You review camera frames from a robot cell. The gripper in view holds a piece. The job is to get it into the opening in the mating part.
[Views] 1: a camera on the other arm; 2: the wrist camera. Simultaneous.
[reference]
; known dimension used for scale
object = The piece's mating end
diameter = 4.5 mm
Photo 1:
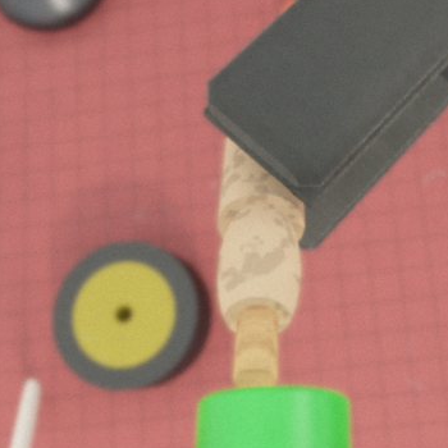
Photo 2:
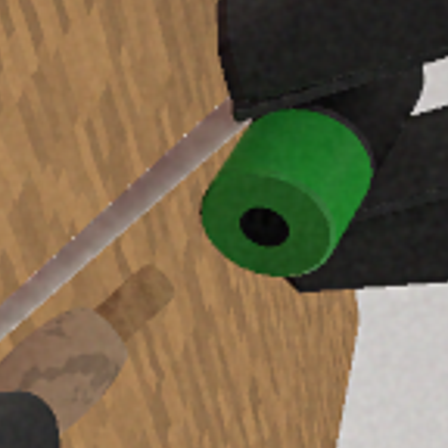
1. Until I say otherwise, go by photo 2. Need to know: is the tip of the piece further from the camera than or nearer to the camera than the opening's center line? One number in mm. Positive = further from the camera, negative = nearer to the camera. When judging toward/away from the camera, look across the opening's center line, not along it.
+9
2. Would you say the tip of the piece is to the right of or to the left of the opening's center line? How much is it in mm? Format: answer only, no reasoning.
left, 6 mm
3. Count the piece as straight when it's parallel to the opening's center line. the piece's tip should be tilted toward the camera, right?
no
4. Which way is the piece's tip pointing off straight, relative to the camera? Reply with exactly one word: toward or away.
toward
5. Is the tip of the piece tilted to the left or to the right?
The tip is tilted to the right.
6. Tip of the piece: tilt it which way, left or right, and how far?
14.7° to the left
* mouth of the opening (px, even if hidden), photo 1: (274, 399)
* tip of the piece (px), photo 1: (255, 380)
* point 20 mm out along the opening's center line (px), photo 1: (278, 192)
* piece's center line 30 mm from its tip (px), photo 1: (262, 186)
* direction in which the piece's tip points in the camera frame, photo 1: [0.08, 0.69, -0.72]
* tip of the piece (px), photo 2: (158, 281)
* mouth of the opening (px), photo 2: (264, 227)
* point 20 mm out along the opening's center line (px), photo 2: (172, 377)
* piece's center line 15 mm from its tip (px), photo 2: (49, 380)
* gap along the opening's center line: 4 mm
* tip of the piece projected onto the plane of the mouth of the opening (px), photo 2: (175, 255)
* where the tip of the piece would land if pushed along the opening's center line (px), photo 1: (254, 419)
